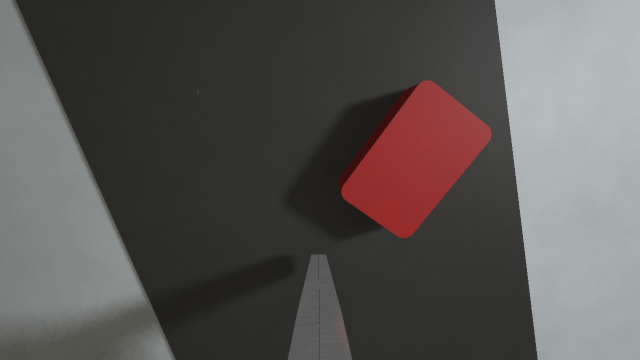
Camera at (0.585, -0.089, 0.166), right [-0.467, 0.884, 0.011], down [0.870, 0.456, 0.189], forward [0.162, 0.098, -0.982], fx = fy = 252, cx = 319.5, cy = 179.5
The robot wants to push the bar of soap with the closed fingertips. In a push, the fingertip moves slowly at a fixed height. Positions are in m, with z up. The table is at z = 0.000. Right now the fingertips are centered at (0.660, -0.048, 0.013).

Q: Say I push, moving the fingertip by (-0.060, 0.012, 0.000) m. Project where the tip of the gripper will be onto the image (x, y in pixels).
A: (380, 192)

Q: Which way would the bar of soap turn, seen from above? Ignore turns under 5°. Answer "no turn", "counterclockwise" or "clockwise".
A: no turn
